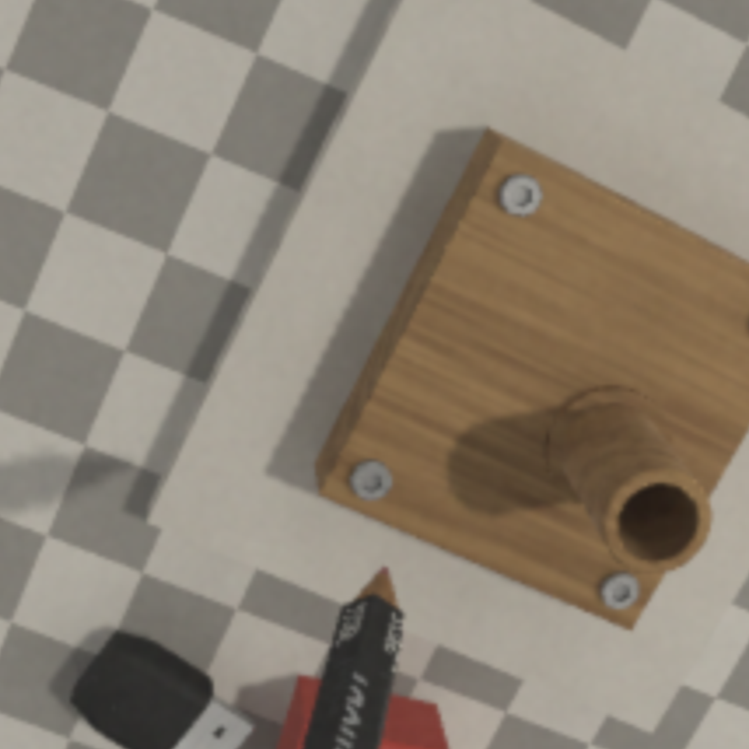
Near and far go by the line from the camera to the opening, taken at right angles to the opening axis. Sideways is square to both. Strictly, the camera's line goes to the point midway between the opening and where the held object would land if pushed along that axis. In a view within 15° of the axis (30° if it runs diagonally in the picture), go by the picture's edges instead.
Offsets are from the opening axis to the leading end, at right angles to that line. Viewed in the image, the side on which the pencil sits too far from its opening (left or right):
Left

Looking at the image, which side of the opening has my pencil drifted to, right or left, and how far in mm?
Left, 33.5 mm

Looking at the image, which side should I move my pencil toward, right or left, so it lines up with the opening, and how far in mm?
Right, 33.5 mm

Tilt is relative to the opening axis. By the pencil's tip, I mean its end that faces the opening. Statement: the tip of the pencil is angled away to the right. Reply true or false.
true

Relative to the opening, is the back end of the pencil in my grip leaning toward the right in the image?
No

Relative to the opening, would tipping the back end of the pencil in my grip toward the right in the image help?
Yes
